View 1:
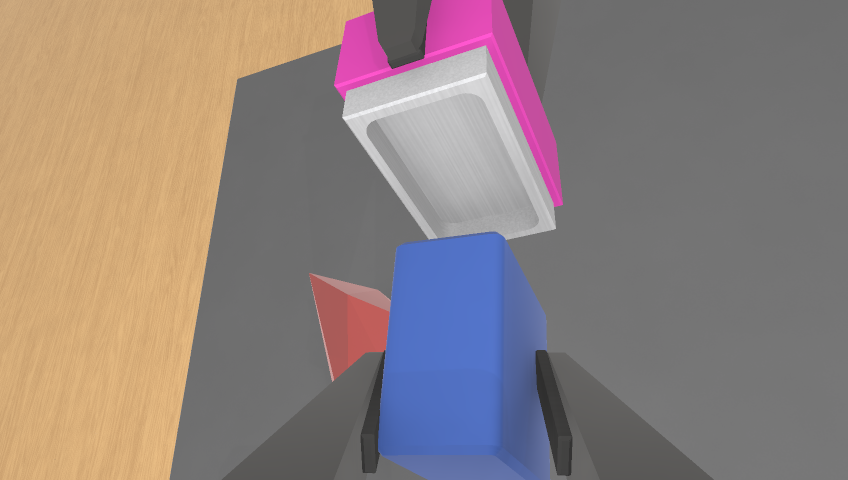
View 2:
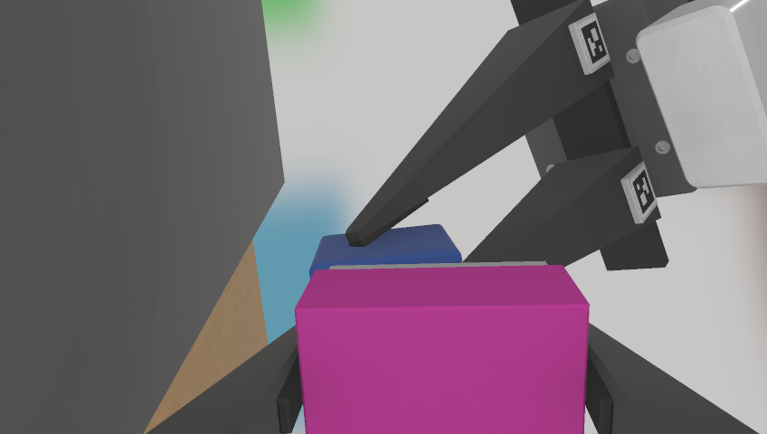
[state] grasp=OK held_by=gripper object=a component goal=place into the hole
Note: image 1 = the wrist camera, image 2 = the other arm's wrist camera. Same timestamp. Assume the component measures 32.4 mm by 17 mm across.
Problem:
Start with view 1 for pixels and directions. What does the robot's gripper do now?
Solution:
Tilt the component's rear end 7° to the near side, pivoting on its leading end. Roll it 3° counterclockwise, as seen from its rear end. Shift the component 3.1 mm left and 9.6 mm to the near side. Then push it straight in.

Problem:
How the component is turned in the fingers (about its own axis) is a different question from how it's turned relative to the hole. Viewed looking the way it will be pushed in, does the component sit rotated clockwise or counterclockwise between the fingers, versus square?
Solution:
counterclockwise

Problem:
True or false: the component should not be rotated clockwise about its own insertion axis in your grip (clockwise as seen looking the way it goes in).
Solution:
False
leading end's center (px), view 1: (477, 280)
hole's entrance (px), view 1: (458, 180)
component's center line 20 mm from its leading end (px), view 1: (473, 399)
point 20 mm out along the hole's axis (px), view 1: (457, 279)
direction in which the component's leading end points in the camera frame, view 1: [0.07, -0.87, 0.49]
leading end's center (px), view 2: (388, 296)
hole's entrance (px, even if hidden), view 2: (438, 322)
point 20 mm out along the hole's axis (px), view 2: (436, 283)
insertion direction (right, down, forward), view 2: [-0.07, 0.25, -0.97]
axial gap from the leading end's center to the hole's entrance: 14.0 mm
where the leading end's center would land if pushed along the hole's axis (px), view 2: (384, 324)
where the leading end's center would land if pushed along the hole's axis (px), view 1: (477, 215)
